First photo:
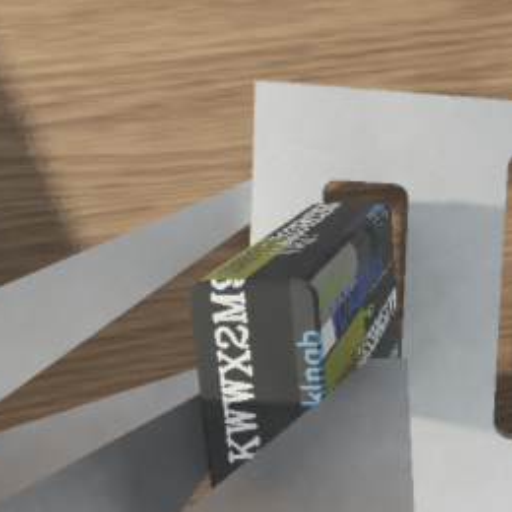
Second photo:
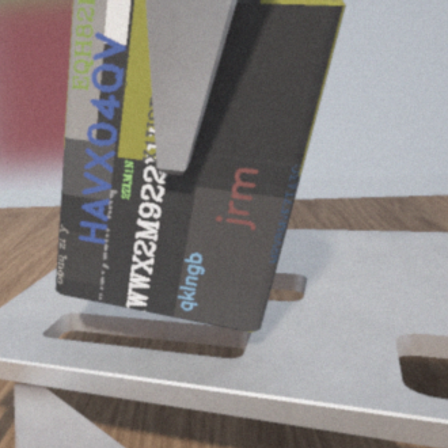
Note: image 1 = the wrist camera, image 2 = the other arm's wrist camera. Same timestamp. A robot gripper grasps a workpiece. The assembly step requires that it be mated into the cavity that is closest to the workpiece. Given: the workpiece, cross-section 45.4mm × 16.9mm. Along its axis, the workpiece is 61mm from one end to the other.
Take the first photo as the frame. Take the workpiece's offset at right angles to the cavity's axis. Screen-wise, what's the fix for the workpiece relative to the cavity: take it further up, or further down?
Take it further up on the screen.
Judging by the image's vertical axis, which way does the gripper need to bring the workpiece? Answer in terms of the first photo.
Up
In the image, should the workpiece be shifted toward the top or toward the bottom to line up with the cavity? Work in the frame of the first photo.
Toward the top
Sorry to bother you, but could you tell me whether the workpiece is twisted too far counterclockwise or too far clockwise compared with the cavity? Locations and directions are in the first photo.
Counterclockwise
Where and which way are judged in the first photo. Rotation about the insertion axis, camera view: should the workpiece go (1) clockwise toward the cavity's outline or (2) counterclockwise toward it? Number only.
1
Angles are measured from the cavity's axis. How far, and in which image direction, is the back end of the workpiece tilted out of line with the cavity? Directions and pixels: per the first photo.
6° to the left
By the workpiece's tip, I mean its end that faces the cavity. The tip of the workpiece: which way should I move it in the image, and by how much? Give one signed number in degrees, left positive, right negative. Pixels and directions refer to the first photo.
6°
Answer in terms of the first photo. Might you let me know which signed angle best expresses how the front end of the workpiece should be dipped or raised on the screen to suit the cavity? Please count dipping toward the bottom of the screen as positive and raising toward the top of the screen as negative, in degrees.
+9°
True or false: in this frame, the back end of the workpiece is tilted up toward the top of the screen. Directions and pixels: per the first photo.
False
